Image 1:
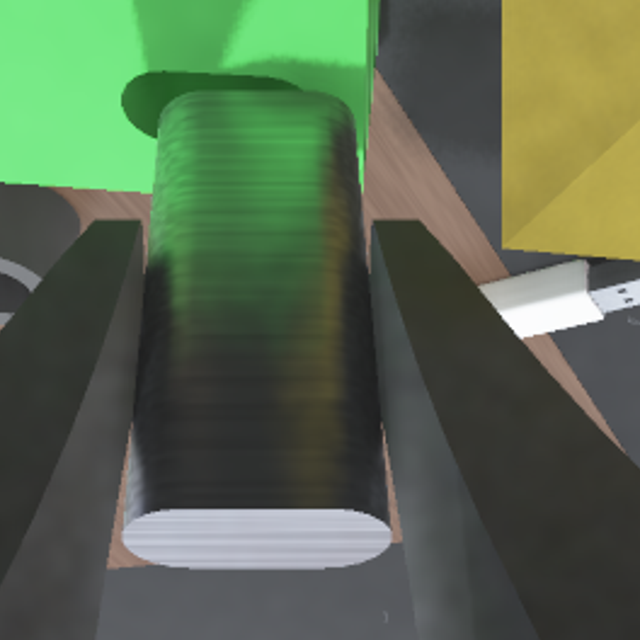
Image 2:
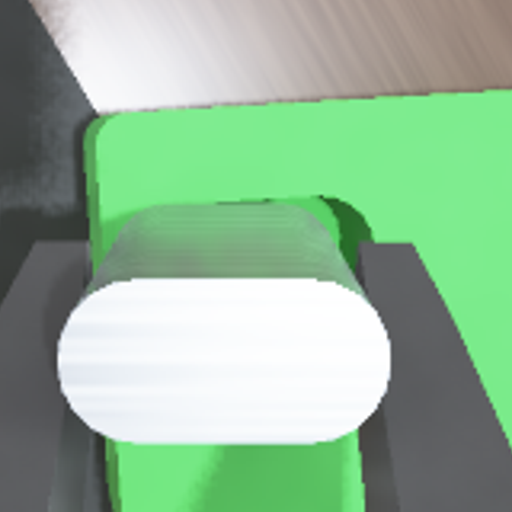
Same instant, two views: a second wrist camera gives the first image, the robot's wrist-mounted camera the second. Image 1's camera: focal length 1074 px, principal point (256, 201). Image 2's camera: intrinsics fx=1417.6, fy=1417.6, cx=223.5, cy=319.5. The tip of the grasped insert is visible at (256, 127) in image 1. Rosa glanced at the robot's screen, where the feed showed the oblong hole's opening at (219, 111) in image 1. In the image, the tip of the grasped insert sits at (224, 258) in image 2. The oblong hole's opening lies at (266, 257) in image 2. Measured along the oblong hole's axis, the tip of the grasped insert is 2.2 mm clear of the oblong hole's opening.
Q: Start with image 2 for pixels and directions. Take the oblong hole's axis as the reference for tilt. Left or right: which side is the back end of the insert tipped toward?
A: Left
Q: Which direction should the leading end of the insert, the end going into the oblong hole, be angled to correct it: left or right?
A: left
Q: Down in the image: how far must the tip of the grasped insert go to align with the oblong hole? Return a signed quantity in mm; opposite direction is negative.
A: 0
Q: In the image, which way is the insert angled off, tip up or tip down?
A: Tip up
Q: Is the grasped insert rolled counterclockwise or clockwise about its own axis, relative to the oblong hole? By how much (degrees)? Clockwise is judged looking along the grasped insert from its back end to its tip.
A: Clockwise, 3.2°
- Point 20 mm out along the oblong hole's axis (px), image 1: (194, 219)
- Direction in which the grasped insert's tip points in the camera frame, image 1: [0.00, -0.74, 0.67]
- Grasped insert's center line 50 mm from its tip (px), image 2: (224, 335)
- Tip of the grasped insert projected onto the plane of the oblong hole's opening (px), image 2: (221, 257)
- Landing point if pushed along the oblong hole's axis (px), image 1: (259, 116)
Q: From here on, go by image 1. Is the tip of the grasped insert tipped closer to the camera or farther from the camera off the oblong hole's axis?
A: Farther
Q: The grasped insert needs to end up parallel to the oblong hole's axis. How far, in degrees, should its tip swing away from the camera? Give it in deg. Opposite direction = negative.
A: -3.9
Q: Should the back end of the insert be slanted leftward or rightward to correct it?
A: It should be slanted leftward.
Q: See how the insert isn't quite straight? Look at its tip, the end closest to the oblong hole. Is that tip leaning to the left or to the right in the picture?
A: Left
